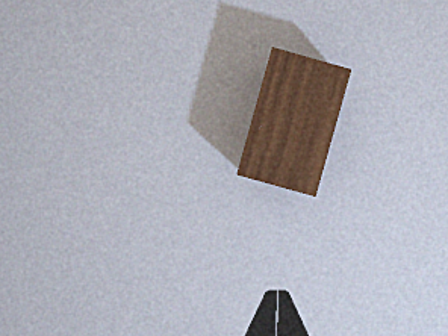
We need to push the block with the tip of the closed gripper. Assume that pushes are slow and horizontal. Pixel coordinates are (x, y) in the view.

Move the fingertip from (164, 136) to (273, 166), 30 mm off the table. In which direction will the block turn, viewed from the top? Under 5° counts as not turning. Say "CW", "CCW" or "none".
CCW
